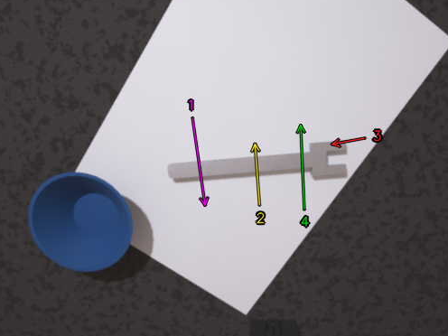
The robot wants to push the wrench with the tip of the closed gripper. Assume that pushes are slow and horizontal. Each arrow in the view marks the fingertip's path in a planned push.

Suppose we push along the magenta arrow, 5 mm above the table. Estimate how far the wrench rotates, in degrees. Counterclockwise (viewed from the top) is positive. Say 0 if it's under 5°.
28
